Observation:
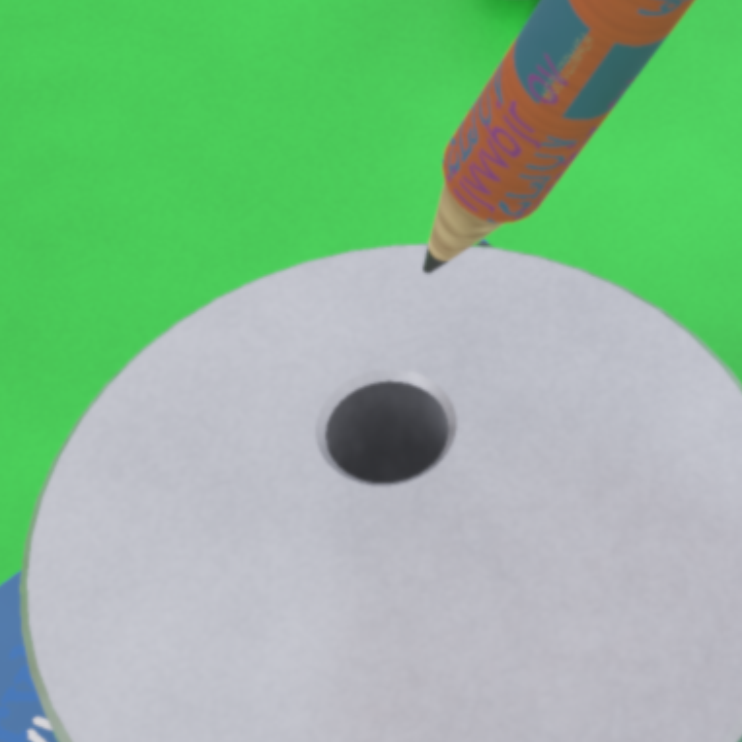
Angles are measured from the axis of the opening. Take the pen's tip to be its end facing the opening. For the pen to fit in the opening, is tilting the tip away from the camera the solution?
No
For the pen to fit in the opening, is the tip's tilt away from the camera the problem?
Yes
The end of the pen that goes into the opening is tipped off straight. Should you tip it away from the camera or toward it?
toward
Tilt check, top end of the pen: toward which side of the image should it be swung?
Left
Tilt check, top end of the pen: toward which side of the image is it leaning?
Right
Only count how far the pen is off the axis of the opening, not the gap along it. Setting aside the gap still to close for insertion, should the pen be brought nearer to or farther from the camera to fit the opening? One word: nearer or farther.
nearer
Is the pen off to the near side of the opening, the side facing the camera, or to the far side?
far
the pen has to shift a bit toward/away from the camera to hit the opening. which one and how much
toward, 5.7 mm
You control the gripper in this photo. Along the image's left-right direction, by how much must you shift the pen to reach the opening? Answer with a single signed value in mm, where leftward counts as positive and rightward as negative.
+6.4 mm
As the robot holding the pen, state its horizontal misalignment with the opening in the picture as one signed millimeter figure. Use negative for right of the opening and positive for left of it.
-6.4 mm
